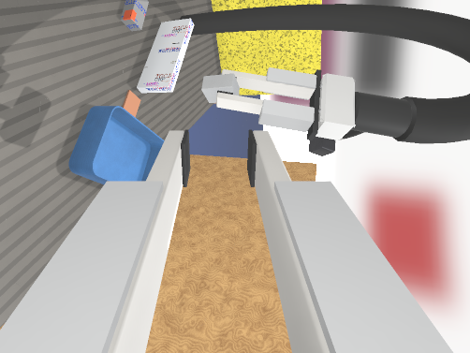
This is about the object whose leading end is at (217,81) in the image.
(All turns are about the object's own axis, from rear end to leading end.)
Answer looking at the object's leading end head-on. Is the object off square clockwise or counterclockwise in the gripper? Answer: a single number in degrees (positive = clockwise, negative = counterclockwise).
-5
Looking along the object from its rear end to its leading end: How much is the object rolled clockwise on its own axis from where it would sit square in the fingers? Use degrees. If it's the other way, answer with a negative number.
5
